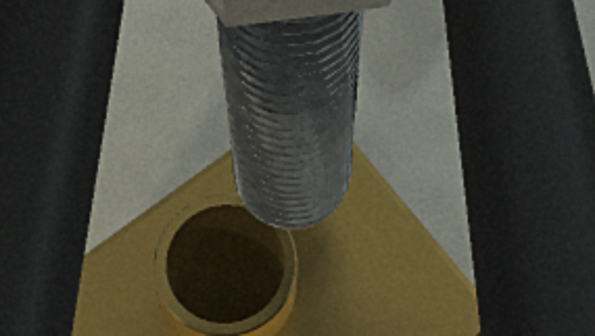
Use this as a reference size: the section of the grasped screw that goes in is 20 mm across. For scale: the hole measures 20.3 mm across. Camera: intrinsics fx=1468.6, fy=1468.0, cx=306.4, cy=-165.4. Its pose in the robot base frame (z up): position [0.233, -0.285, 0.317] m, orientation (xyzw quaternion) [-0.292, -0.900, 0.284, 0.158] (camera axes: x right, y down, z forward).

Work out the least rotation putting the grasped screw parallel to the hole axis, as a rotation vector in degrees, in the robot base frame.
[0, -1, 0]
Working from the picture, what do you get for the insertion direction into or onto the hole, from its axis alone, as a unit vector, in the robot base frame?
[-0.13, 0.00, -0.99]
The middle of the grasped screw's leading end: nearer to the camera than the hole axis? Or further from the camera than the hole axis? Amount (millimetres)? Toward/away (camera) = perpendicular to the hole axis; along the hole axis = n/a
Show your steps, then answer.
Tip at x=292, y=174, hole at x=225, y=262
Gap along the axis ≈ 10.6 mm
Pushed straight in, it lands at x=291, y=196
Its miss has a component of 64.3 px further from the camera
Scale that way ≈ 5.72 px/mm
Offset = 64.3 / 5.72 = 11.2 mm
Answer: 11.2 mm further
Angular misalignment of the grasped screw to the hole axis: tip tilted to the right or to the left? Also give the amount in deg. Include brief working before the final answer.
Tip at x=292, y=174
50 mm back along its center line: x=290, y=50
If it were straight, that would be at x=295, y=50
The difference has a component of 5.0 px to the left
At about 7.15 px/mm, that's 5.0 / 7.15 = 0.7 mm
Its tail end leans asin(0.7 / 50) = 1° that way, so its tip points to the right
Answer: 1° right
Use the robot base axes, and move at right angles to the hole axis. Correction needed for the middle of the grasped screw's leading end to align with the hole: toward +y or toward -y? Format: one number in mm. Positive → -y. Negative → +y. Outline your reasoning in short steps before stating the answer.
Move to the right ≈ -11.7 mm, along [-0.81, 0.58, 0.10]
Move further from the camera ≈ -11.2 mm, along [-0.57, -0.82, 0.07]
y: -11.7 × 0.58 + -11.2 × -0.82 = 2.4 mm
Answer: -2.4
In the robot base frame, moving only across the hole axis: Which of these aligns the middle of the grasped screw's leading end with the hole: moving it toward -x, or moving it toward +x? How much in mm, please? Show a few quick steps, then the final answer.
Move to the right ≈ -11.7 mm, along [-0.81, 0.58, 0.10]
Move further from the camera ≈ -11.2 mm, along [-0.57, -0.82, 0.07]
x: -11.7 × -0.81 + -11.2 × -0.57 = 15.9 mm
Answer: 15.9 mm +x
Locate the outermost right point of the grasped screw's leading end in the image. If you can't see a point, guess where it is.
x=345, y=172
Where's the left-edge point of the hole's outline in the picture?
x=165, y=265
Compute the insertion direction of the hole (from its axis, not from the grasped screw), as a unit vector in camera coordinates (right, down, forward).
[-0.02, 0.54, 0.84]
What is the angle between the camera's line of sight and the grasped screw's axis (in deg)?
20
